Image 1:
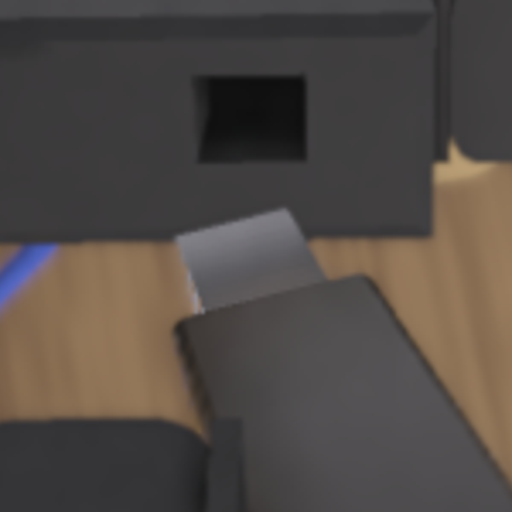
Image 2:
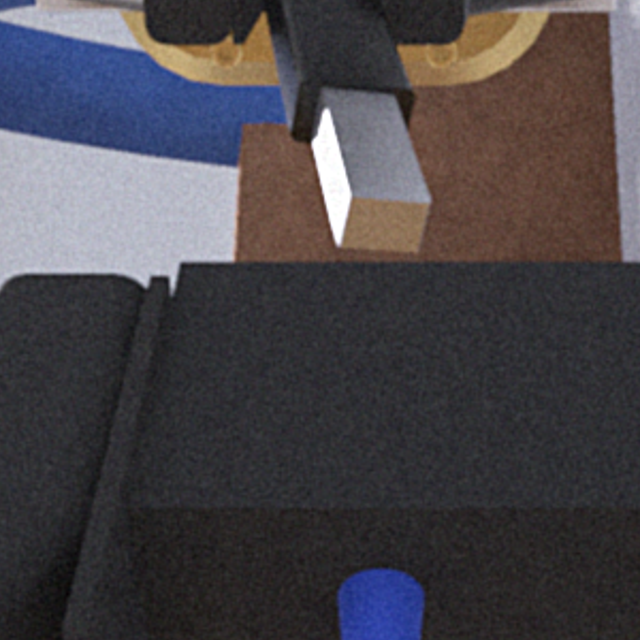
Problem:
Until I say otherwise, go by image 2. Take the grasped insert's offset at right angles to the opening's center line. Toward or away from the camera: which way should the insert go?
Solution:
Toward the camera
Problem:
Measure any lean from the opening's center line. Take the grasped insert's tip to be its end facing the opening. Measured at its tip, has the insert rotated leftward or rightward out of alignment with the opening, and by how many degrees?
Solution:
Rightward, 9°
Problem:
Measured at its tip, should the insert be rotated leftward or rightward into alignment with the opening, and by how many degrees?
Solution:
Leftward, 9°
